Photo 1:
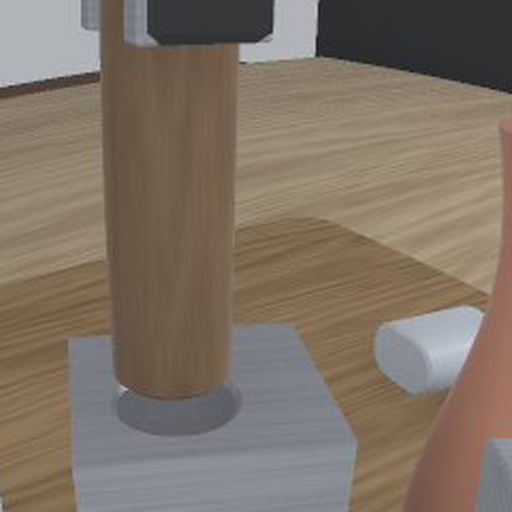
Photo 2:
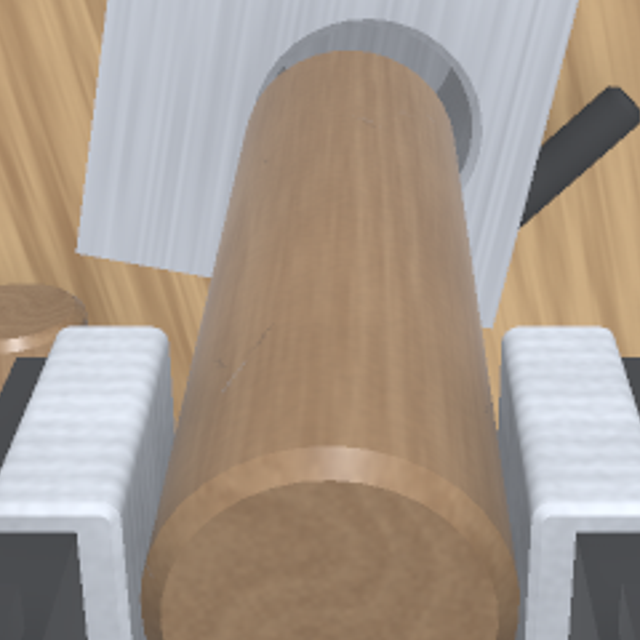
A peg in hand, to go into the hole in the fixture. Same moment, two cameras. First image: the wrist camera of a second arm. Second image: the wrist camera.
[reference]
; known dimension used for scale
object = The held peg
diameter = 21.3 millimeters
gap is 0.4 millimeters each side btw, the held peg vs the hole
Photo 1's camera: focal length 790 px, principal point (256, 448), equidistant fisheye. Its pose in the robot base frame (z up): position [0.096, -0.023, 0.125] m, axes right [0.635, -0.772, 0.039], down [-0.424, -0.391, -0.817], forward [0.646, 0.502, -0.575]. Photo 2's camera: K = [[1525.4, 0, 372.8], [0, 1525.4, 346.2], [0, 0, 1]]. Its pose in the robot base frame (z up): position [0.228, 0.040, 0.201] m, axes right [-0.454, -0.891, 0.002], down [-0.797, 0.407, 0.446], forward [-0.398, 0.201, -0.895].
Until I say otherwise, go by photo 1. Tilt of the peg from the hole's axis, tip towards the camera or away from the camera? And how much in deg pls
towards, 0.1°
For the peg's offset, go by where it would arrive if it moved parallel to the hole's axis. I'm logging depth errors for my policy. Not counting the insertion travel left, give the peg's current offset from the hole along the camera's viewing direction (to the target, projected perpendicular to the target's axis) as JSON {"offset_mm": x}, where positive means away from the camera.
{"offset_mm": 1.6}
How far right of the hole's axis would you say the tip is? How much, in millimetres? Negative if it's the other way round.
-0.7
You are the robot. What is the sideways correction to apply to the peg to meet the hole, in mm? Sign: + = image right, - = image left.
+0.7 mm
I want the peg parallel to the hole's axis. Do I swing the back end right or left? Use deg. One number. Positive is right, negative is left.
0.2
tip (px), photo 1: (172, 373)
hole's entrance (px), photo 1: (176, 399)
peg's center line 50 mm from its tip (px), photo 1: (169, 95)
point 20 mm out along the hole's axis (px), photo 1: (175, 299)
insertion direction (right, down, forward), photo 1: [-0.04, 0.82, 0.58]
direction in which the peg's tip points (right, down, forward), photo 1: [-0.04, 0.82, 0.57]
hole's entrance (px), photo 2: (367, 132)
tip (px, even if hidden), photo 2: (349, 149)
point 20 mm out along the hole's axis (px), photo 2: (366, 202)
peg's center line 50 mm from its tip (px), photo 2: (339, 380)
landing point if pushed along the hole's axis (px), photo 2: (350, 134)
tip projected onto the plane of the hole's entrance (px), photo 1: (172, 395)
